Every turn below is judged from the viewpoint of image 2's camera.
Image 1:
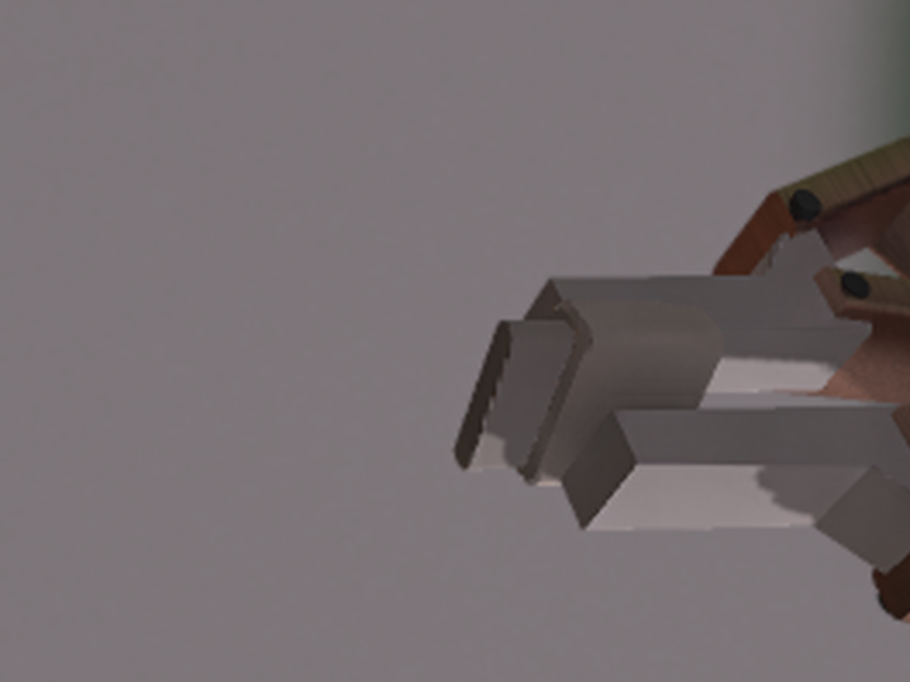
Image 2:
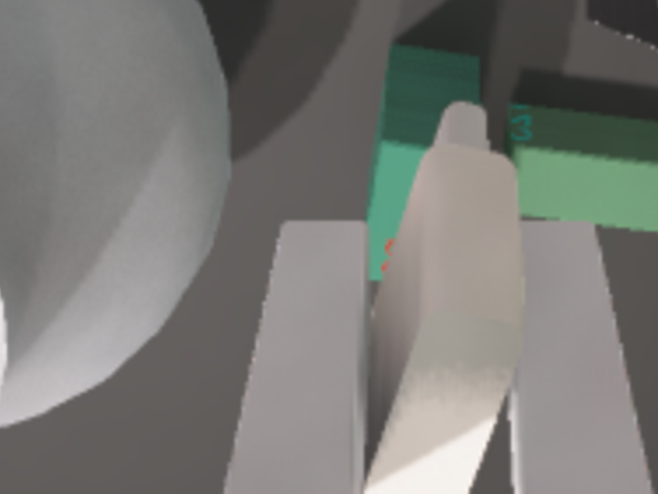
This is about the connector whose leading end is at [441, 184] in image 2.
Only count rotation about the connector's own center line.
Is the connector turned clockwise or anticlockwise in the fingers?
Clockwise

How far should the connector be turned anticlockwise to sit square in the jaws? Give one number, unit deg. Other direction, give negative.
15
